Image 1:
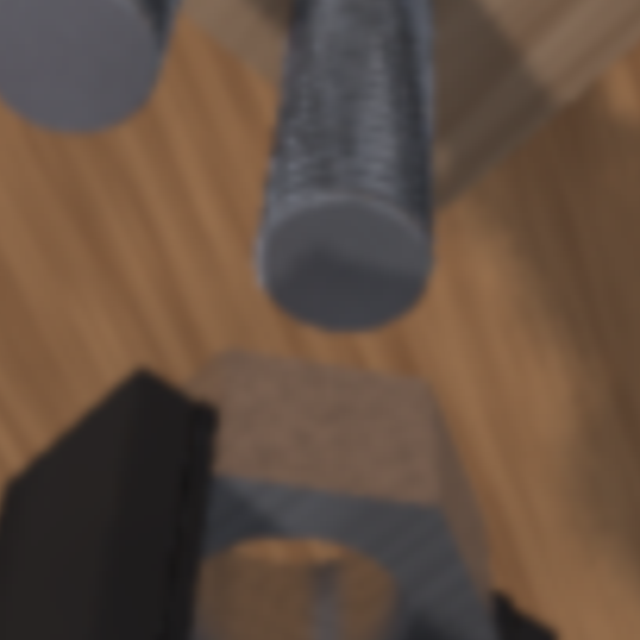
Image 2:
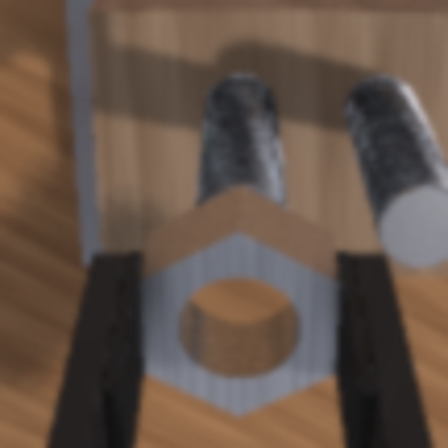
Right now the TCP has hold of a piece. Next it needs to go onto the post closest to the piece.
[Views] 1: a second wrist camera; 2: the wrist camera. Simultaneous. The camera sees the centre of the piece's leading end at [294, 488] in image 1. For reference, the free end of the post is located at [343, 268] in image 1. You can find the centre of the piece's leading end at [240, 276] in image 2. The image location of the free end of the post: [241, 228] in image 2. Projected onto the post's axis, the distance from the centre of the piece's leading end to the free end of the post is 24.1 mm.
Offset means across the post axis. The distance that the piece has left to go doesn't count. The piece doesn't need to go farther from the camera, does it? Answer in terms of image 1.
No, it doesn't.
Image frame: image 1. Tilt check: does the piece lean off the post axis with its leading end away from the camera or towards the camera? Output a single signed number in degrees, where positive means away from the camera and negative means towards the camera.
2
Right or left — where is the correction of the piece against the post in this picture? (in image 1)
Right
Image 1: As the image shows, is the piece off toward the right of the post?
No
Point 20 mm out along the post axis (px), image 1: [331, 425]
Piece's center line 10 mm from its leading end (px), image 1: [292, 583]
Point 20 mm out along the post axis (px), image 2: [241, 286]
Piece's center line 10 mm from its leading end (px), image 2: [239, 314]
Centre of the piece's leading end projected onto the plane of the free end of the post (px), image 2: [240, 206]
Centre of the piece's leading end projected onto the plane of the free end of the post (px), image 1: [313, 295]
